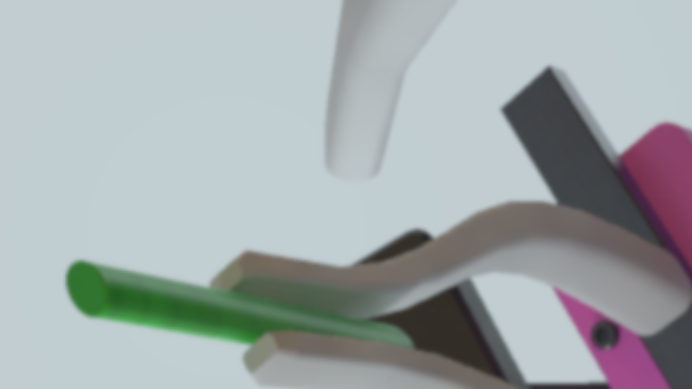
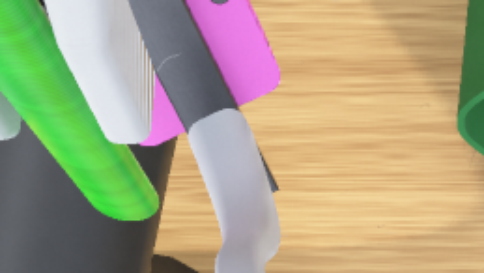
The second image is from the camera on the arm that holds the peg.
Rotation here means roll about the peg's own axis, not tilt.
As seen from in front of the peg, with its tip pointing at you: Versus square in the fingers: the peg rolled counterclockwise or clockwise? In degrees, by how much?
17° counterclockwise
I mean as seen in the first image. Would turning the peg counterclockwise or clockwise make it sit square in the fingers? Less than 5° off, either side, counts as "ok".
Clockwise
